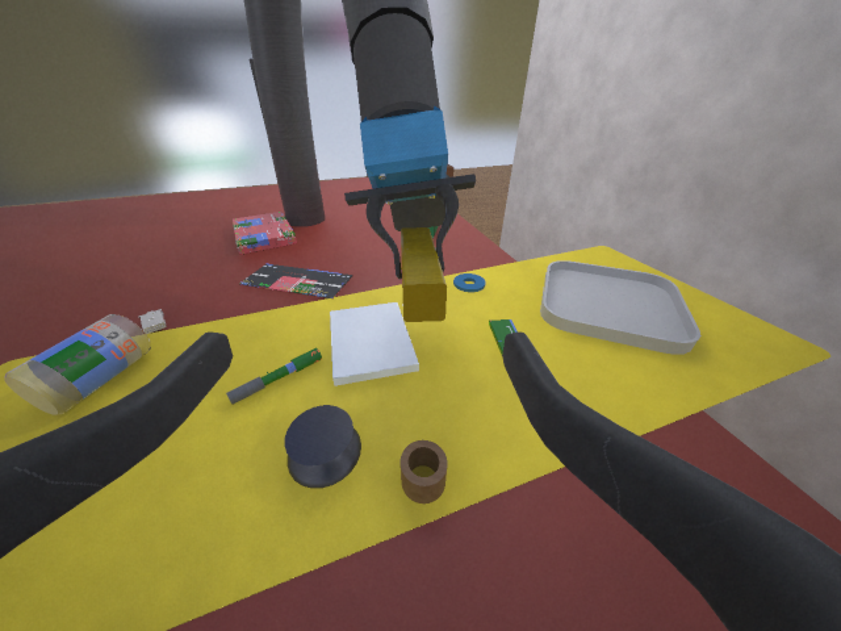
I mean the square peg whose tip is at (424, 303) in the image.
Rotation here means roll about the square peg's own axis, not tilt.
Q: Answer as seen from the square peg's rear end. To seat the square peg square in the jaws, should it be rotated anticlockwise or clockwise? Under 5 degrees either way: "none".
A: Clockwise
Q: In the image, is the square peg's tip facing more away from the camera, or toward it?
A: Toward
